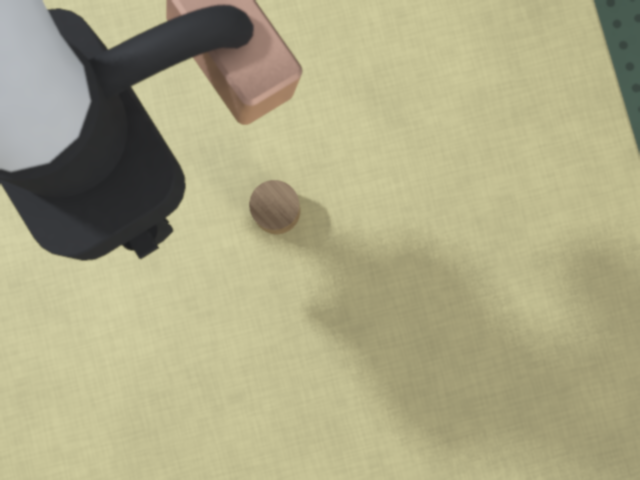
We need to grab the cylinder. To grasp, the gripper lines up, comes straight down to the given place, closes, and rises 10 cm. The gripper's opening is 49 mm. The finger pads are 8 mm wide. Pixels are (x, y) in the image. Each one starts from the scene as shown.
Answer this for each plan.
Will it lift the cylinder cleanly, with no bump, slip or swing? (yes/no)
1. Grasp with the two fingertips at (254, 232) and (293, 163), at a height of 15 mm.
yes
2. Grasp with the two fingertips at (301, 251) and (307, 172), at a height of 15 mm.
no
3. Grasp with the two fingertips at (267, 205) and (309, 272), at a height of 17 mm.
no
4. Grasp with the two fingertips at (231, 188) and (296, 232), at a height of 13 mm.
yes
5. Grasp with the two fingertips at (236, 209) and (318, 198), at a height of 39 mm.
no
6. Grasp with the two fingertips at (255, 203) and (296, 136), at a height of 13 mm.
no
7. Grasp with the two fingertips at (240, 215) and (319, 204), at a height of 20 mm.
yes
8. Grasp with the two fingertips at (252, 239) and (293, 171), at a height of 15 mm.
yes
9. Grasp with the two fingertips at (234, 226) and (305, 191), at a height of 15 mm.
yes
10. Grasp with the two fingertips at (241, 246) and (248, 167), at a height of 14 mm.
no
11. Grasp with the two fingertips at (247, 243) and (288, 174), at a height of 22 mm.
yes
